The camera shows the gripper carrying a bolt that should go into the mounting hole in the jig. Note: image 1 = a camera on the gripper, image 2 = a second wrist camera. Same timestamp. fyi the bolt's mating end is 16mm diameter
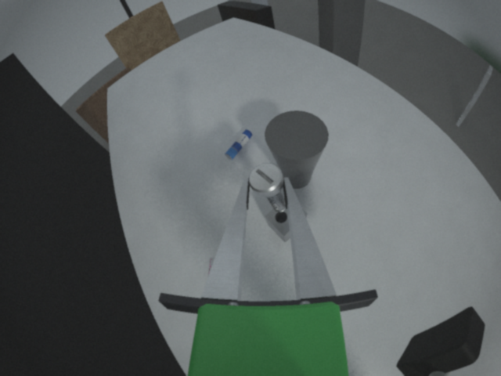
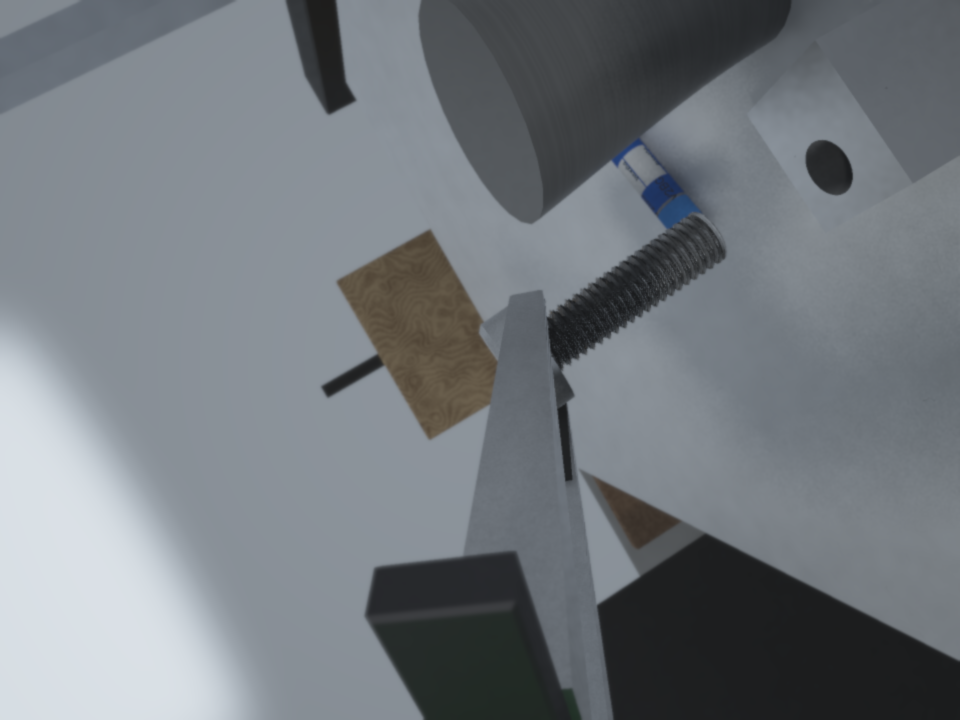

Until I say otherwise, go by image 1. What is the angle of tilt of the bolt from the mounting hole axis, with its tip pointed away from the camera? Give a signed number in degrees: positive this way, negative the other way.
-4.6

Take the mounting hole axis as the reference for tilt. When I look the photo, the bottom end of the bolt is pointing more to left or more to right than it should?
right

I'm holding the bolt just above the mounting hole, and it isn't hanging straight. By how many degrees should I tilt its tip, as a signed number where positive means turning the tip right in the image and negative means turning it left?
-7.4°

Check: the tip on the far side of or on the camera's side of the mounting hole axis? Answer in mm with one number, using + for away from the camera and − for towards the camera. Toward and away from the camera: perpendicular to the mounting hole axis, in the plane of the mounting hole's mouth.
1

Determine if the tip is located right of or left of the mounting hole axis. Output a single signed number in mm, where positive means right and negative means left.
1
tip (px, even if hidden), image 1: (279, 206)
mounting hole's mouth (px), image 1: (281, 217)
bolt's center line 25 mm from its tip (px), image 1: (274, 196)
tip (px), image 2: (709, 235)
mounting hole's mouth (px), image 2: (828, 167)
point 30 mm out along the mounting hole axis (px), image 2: (740, 219)
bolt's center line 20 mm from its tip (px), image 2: (647, 277)
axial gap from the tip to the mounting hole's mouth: 40 mm
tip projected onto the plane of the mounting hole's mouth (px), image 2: (826, 166)
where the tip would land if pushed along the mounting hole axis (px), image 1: (281, 216)
